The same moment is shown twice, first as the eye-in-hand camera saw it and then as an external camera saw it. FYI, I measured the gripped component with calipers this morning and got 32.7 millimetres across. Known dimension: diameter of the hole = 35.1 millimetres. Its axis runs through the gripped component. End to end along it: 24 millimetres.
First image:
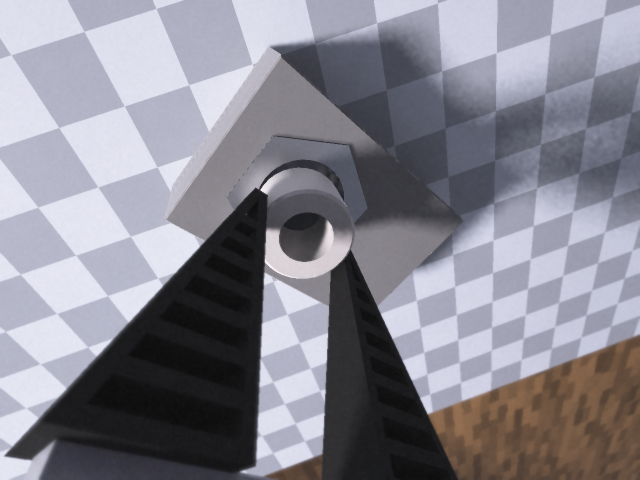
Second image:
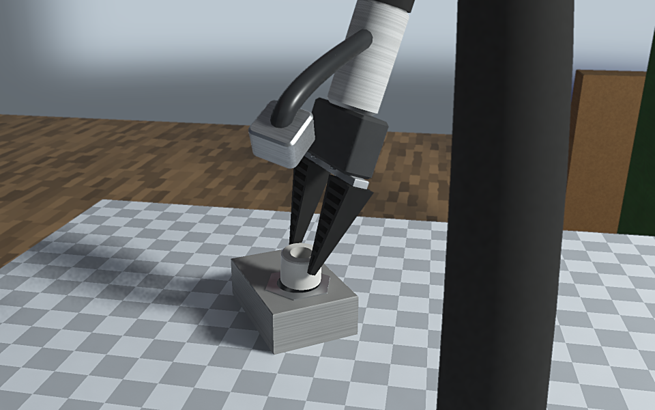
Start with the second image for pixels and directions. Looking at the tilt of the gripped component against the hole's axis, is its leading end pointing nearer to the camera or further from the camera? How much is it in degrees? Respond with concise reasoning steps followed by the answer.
If it were straight, the gripped component would be seen about 63° from end-on
It's seen about 57° from end-on
Its tail end leans 63 - 57 = 6° nearer to the camera, so its leading end points further from the camera
=> Further, 6°

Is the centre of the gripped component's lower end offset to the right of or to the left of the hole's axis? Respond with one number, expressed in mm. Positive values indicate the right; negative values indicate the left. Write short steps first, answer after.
Leading end at (300, 278), hole at (298, 282)
Gap along the axis ≈ 3.5 mm
Pushed straight in, it lands at (300, 282)
Its miss has a component of 2.3 px to the right
Scale that way ≈ 1.23 px/mm
Offset = 2.3 / 1.23 = 1.9 mm
=> 1.9
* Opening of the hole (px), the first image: (301, 203)
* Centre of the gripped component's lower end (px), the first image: (298, 209)
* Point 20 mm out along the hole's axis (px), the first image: (311, 227)
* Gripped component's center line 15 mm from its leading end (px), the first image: (303, 225)
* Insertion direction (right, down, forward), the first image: [-0.22, -0.51, 0.83]
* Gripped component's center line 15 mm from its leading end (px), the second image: (301, 262)
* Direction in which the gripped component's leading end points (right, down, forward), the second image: [-0.04, 0.90, 0.44]
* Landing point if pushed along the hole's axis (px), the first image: (297, 205)

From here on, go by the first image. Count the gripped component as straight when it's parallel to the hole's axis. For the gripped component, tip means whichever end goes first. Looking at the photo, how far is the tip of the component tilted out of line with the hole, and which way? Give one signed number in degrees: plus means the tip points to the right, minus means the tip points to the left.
3°

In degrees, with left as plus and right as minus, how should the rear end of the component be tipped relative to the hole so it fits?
-3°
